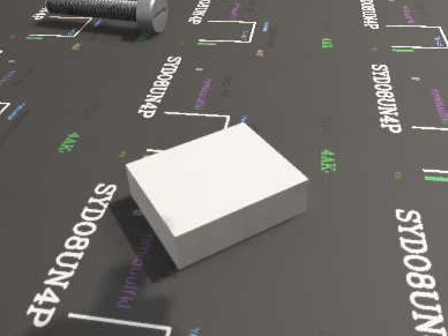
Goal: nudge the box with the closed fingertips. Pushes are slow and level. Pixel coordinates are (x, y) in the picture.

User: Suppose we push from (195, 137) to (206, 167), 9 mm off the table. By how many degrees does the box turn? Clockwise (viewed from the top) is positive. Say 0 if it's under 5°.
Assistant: 0
